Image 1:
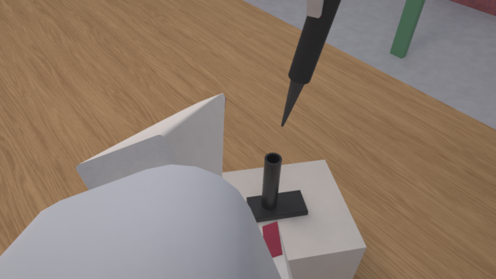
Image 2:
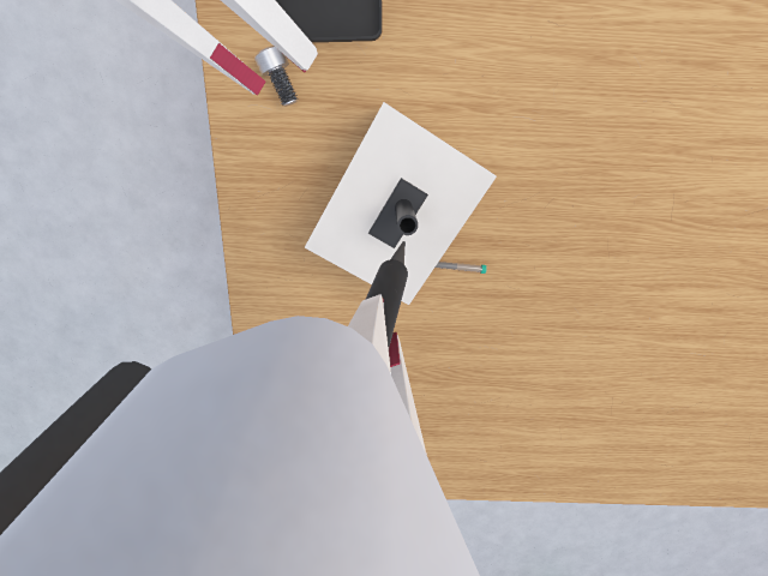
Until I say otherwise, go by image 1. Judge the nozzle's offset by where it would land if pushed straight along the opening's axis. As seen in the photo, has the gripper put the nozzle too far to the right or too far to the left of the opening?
It has put it too far to the right.

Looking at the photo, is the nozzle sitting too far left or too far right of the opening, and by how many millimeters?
Too far right, 4.7 mm

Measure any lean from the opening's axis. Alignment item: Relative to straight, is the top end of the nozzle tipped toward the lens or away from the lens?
The top end is tipped 3° toward the lens.

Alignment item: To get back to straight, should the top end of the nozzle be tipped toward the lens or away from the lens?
The top end should be tipped 3° away from the lens.

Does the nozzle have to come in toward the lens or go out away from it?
out

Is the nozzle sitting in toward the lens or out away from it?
in

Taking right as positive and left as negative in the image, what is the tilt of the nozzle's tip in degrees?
-10°

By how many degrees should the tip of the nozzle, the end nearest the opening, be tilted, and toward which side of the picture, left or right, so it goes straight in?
10° to the right
